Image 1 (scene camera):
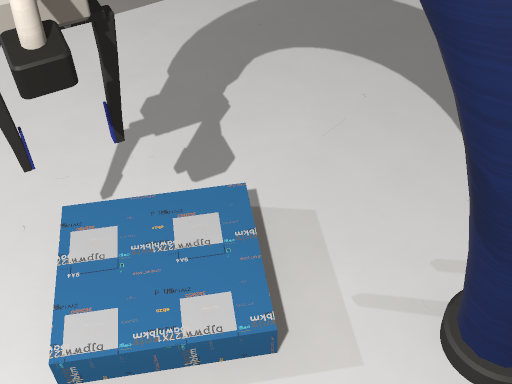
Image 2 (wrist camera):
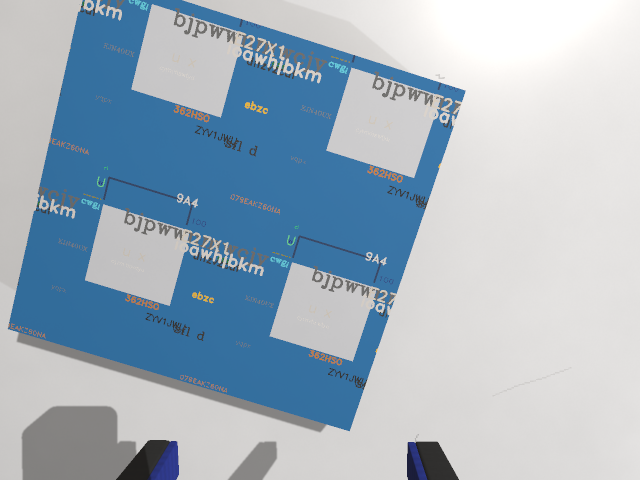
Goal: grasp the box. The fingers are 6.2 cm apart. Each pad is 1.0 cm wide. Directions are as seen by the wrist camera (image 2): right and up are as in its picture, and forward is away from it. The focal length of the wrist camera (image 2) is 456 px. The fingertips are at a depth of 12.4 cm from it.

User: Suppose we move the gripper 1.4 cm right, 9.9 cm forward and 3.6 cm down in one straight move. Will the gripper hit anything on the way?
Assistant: No.
